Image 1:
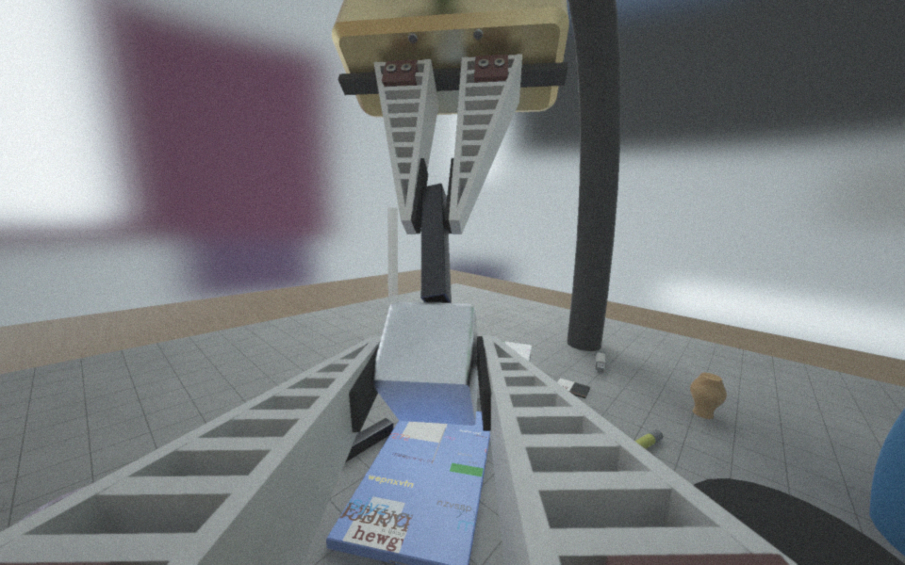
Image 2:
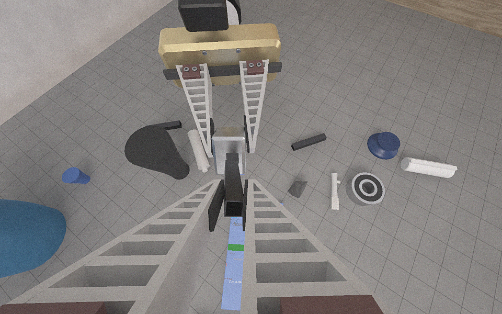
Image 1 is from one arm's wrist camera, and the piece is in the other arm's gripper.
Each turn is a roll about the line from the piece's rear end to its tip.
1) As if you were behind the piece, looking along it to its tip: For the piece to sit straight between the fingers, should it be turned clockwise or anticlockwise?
Anticlockwise
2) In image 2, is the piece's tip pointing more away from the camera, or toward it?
Away
